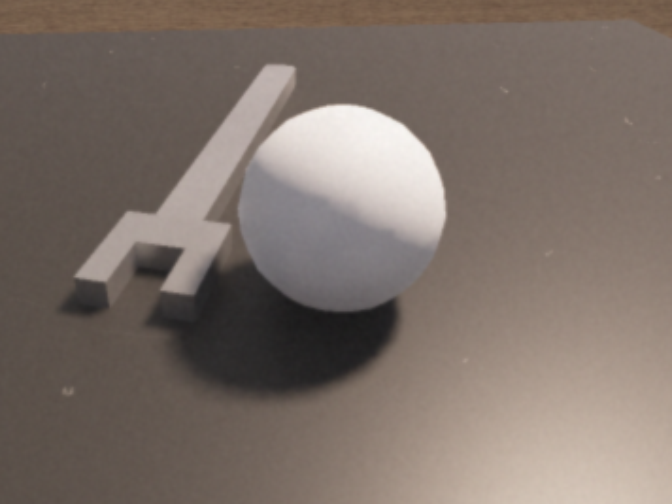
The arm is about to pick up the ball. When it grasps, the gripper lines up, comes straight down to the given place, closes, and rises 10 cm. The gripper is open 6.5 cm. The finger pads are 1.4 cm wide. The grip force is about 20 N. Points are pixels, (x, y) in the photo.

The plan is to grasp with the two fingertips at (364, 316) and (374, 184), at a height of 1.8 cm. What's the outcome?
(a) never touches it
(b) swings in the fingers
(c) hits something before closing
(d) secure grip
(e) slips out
d
